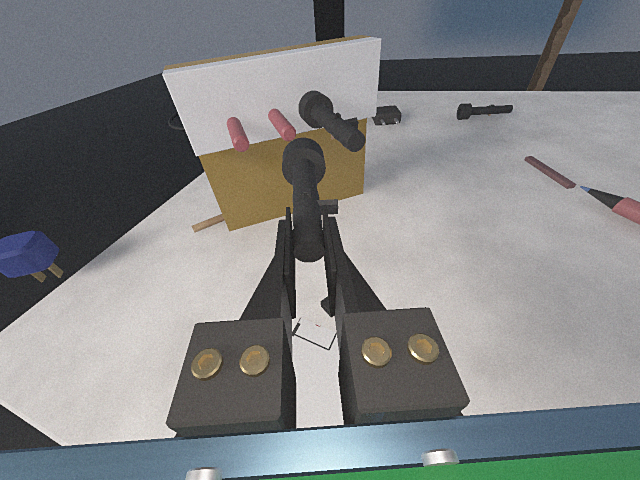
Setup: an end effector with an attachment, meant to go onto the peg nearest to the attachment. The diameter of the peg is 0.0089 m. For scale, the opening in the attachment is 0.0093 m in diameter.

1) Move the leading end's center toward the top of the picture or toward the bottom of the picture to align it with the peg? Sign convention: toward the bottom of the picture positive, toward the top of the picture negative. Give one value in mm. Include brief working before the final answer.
Leading end at x=303, y=157, peg at x=289, y=134
Gap along the axis ≈ 24.5 mm
Pushed straight on, it lands at x=290, y=140
Its miss has a component of 6.2 px toward the bottom of the picture
Scale that way ≈ 1.77 px/mm
Offset = 6.2 / 1.77 = 3.5 mm
Answer: -3.5
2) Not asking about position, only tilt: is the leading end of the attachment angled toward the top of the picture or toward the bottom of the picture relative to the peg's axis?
up
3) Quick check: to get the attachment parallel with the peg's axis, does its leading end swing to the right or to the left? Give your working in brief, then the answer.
Leading end at x=303, y=157
50 mm back along its center line: x=307, y=219
If it were straight, that would be at x=344, y=211
The difference has a component of 35.9 px to the left
At about 2.57 px/mm, that's 35.9 / 2.57 = 14.0 mm
Its back end leans asin(14.0 / 50) = 16° that way, so its leading end points to the right
Answer: left
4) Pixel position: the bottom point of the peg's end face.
x=289, y=139
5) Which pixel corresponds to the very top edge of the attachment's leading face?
x=302, y=137
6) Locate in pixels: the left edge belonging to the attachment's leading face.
x=282, y=157
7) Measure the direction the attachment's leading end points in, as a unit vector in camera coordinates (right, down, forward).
[-0.06, -0.68, 0.73]
